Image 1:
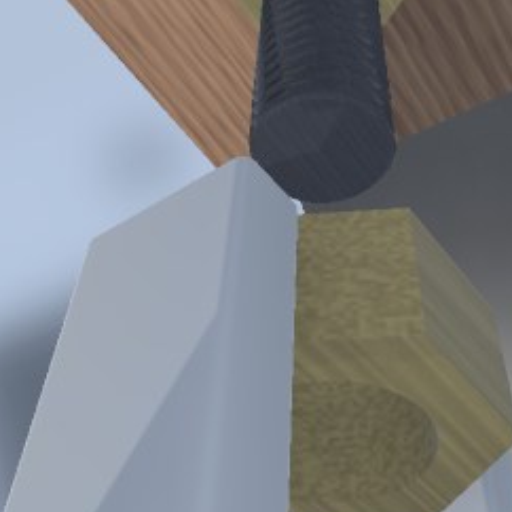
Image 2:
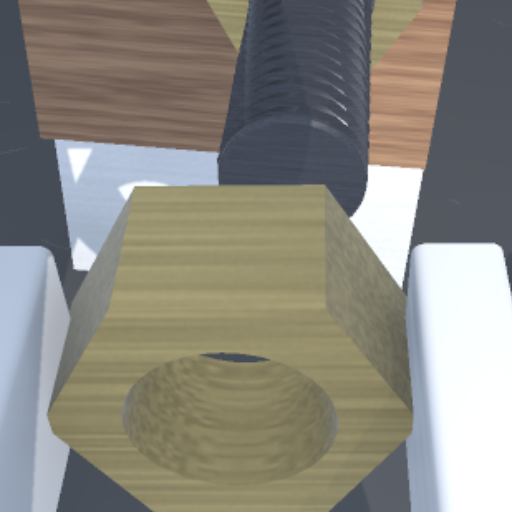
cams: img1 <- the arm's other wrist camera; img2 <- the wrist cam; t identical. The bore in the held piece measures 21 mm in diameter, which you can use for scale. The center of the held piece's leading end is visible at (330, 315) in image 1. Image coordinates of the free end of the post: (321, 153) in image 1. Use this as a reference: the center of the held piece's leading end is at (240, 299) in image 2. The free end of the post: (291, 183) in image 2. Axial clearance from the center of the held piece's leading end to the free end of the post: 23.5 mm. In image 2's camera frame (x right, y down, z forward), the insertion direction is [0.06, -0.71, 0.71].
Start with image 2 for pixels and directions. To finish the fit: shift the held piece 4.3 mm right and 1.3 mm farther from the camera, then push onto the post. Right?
No. Tilt the held piece's back end 3° left, pivoting on its leading end. Then make that move, and push it straight on.
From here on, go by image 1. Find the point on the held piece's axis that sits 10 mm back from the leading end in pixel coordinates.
(331, 388)
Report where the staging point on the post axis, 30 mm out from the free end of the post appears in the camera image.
(324, 338)
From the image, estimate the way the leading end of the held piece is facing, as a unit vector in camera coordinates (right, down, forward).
[0.00, -0.61, 0.79]
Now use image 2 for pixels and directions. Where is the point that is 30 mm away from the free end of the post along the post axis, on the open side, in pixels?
(273, 356)
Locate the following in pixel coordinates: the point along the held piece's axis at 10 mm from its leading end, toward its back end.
(234, 369)
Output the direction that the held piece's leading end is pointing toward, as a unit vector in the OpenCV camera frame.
[0.02, -0.72, 0.69]
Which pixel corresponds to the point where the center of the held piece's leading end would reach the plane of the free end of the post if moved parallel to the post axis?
(259, 170)
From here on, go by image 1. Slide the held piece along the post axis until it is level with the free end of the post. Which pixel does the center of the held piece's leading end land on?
(327, 178)
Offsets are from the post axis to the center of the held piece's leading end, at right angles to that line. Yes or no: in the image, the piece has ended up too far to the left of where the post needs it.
No
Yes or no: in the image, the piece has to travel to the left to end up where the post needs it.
Yes
